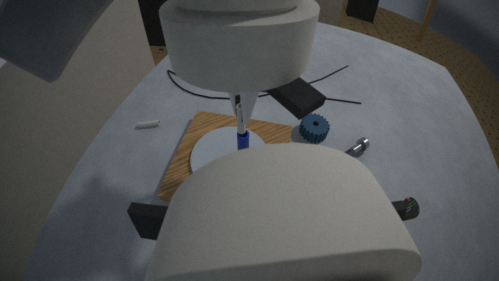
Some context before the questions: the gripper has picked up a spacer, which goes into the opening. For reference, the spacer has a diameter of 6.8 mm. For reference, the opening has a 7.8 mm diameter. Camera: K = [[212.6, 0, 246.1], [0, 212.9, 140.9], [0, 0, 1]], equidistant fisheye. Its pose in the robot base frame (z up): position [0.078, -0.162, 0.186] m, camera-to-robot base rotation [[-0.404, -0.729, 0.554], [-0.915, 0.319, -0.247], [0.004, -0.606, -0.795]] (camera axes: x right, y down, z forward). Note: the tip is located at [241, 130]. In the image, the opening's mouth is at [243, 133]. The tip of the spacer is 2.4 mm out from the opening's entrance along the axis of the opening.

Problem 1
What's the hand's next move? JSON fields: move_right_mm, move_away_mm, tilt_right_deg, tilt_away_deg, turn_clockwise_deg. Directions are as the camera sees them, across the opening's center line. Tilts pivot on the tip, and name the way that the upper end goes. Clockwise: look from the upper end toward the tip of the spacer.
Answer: {"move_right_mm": 1.2, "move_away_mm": -1.1, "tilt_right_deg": 0, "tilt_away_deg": 1, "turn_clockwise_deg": 0}
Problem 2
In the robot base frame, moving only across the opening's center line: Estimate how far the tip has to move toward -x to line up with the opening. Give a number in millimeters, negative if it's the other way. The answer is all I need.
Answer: 1.4
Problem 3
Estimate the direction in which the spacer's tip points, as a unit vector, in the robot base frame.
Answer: [0.02, -0.01, -1.00]
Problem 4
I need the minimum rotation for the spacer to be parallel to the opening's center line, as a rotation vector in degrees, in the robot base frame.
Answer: [0, 1, 0]
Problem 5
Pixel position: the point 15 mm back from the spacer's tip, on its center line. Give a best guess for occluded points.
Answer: [241, 118]
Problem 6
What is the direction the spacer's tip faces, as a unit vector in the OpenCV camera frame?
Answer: [0.00, 0.59, 0.81]
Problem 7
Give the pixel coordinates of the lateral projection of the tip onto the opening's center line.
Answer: [243, 131]
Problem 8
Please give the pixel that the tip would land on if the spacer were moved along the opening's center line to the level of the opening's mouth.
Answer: [241, 132]
